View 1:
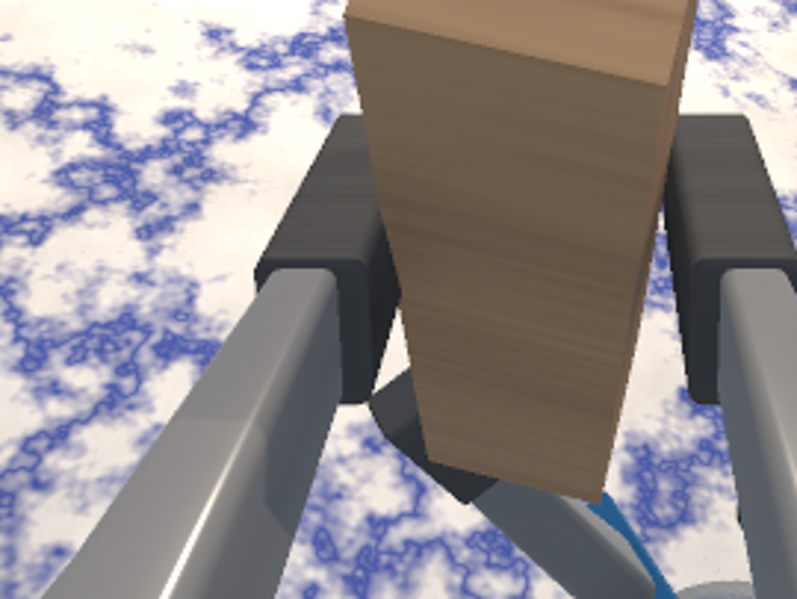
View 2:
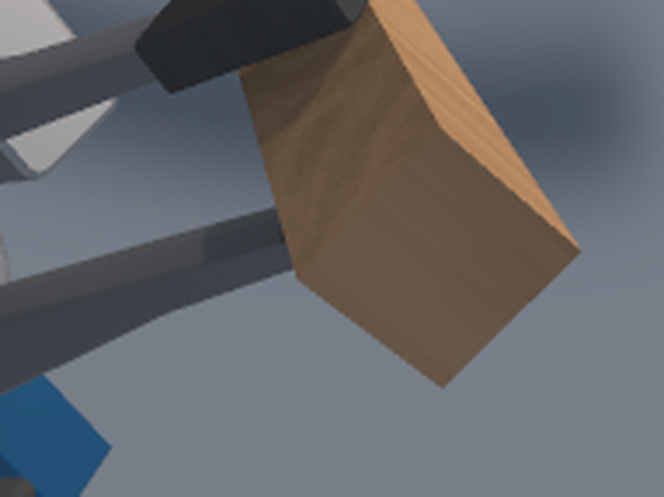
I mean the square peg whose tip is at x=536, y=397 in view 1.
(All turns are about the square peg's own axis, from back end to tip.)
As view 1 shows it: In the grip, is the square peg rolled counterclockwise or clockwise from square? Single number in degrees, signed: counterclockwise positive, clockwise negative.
-14
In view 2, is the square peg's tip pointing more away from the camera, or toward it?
Toward
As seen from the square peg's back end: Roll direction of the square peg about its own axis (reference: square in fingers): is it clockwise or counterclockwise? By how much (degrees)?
14° clockwise
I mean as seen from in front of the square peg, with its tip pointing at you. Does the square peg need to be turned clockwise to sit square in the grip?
Yes
